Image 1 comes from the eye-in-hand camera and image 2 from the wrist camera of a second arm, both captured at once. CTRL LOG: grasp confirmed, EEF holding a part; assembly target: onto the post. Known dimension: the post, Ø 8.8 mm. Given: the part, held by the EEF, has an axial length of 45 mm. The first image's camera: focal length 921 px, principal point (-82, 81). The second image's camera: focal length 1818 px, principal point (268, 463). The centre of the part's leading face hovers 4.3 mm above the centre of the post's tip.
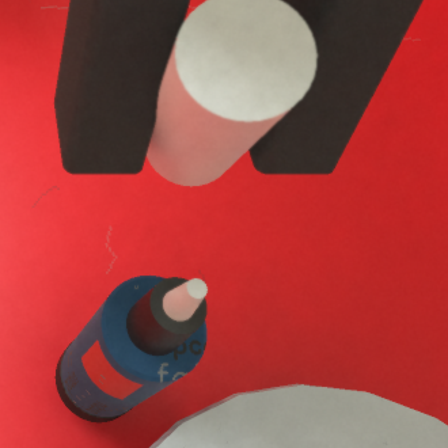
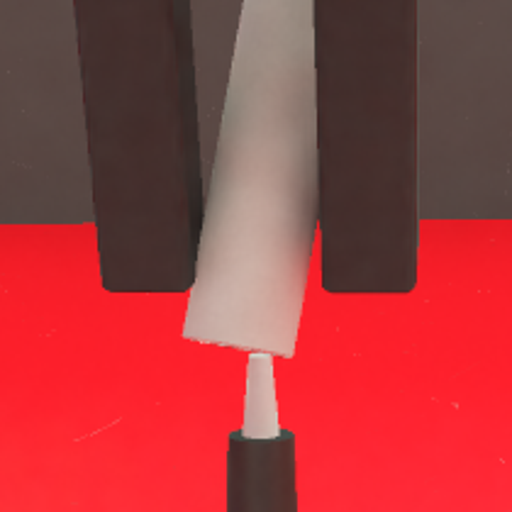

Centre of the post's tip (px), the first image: (197, 288)
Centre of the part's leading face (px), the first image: (189, 142)
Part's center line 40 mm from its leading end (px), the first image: (236, 68)
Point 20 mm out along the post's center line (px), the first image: (246, 244)
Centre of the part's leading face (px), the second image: (237, 348)
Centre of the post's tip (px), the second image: (260, 355)
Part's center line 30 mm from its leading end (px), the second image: (288, 68)
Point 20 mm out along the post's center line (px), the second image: (257, 182)
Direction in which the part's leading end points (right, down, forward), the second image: [-0.18, 0.98, 0.04]
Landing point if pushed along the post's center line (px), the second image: (237, 387)
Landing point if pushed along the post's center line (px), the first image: (181, 154)
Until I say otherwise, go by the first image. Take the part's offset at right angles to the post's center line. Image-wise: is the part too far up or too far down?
Too far up
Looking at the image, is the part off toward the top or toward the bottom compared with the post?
It's off toward the top of the image.
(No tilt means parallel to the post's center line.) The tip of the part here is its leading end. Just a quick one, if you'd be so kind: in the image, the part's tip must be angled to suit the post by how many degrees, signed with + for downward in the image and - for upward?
+12.4°
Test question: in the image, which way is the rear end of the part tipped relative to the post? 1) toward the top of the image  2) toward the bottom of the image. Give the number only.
2
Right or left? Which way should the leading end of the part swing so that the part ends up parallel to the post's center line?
Left
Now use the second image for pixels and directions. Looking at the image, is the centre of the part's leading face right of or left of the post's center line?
Left
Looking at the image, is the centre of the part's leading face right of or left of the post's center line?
Left
